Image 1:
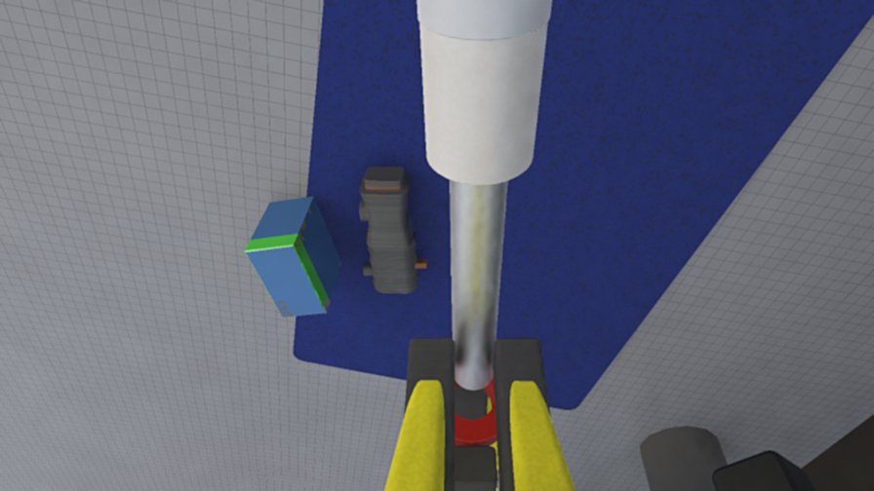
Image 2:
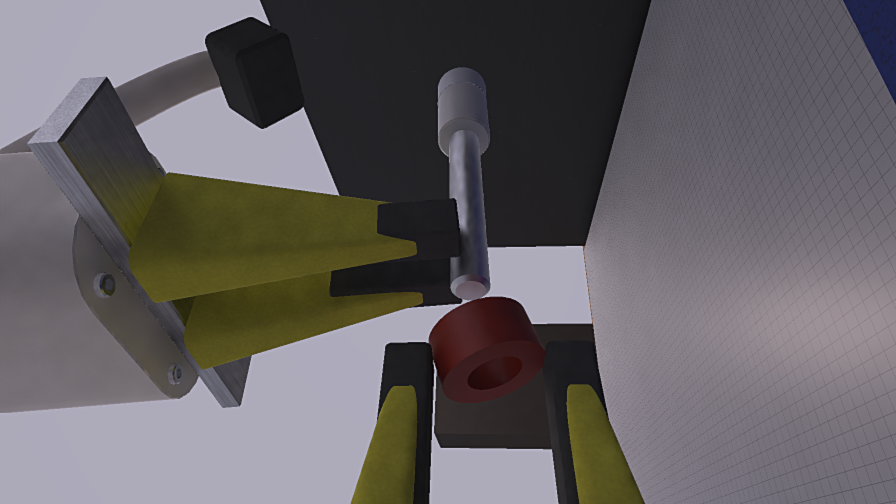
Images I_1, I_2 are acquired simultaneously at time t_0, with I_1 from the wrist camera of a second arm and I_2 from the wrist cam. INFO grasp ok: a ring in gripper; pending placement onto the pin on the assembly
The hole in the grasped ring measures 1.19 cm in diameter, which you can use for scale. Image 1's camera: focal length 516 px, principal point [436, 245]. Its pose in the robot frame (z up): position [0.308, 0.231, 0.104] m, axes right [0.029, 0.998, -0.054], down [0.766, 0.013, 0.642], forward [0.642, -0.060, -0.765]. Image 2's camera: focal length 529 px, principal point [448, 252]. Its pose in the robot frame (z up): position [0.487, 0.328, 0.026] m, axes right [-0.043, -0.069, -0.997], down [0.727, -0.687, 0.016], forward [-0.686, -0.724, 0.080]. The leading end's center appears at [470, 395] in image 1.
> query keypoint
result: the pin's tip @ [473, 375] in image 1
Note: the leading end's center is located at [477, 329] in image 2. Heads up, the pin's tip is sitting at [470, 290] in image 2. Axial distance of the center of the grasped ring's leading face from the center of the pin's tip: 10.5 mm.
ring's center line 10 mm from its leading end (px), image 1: [469, 405]
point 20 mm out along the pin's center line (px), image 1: [471, 418]
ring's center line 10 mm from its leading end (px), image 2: [492, 367]
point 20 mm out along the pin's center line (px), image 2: [474, 366]
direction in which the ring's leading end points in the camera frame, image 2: [-0.28, -0.70, 0.65]
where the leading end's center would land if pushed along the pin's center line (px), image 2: [475, 291]
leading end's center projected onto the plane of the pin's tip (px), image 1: [471, 371]

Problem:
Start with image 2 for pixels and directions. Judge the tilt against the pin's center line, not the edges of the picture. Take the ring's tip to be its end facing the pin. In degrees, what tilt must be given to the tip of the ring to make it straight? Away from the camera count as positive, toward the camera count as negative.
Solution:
+2°

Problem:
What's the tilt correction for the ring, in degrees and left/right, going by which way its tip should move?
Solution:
16° right

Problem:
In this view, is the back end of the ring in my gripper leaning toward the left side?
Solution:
No

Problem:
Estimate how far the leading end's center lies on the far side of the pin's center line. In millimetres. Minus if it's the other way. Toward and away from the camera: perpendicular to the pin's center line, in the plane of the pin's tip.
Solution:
0

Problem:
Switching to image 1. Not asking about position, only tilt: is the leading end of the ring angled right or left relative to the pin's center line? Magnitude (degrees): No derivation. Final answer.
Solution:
right, 2°
